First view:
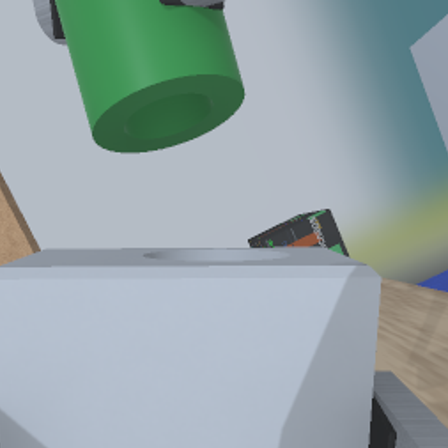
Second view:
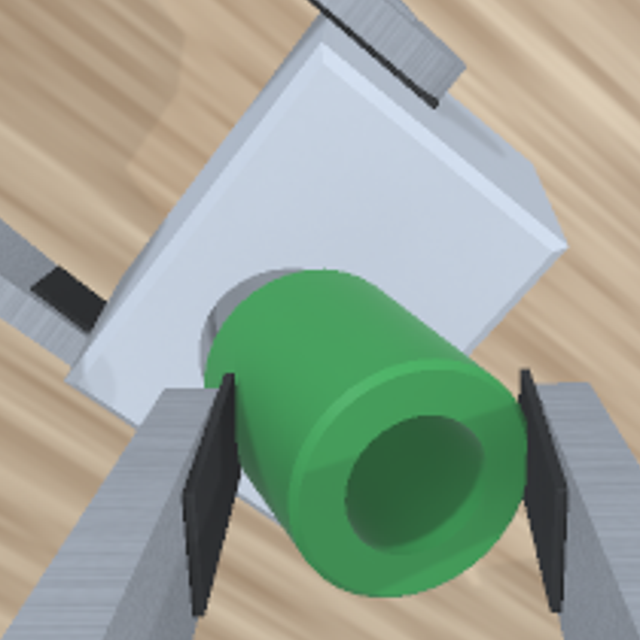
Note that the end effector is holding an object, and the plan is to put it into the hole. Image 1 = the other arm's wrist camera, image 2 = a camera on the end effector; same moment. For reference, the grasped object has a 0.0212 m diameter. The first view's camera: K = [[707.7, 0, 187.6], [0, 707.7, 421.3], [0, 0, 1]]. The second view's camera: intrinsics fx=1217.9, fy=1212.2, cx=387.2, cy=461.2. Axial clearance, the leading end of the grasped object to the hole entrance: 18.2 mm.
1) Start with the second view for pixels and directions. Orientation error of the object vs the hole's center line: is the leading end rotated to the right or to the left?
left
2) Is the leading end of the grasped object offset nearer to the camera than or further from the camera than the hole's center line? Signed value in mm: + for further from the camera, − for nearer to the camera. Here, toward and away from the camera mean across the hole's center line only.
-7
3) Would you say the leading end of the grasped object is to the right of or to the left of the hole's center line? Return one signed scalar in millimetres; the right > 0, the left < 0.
2
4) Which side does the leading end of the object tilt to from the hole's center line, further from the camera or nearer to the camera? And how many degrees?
5° further
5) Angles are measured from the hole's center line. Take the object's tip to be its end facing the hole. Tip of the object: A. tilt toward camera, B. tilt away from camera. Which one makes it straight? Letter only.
A
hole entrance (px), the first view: (216, 254)
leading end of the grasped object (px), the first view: (168, 117)
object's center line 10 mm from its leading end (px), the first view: (149, 45)
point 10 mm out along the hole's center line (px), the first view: (216, 181)
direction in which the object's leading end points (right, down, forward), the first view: [0.27, 0.96, 0.01]
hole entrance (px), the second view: (295, 359)
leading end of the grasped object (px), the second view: (311, 375)
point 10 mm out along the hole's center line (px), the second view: (289, 397)
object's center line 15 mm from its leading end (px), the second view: (370, 437)
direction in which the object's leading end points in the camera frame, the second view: [-0.39, -0.41, 0.82]
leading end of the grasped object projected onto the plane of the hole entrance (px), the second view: (319, 307)
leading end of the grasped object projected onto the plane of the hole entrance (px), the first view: (170, 255)
